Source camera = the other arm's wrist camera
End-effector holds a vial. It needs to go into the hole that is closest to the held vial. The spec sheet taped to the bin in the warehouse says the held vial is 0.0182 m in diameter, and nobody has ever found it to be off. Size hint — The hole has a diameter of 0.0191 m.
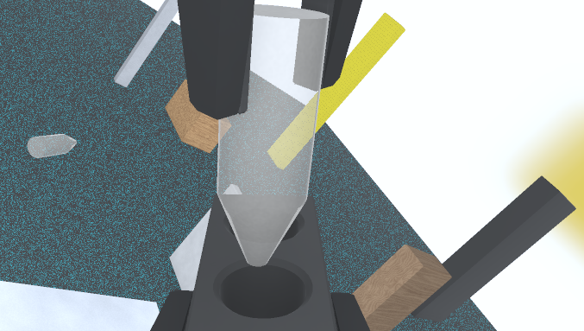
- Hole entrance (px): (263, 285)
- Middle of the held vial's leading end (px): (257, 260)
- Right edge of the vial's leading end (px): (267, 261)
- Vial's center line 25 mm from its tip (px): (265, 152)
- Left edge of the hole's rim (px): (219, 284)
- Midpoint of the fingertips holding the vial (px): (271, 96)
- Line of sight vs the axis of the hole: 53 degrees
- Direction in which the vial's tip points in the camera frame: [-0.08, 0.89, 0.46]
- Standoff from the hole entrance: 5.3 mm
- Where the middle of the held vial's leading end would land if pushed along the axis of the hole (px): (256, 280)
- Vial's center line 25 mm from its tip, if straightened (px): (258, 152)
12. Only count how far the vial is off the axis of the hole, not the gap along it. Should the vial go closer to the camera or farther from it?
Closer
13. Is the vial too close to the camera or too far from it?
Too far
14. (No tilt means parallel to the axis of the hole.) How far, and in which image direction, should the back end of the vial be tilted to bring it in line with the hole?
3° to the left
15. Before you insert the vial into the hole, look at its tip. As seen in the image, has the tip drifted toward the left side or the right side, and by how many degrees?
The left side, 3 degrees
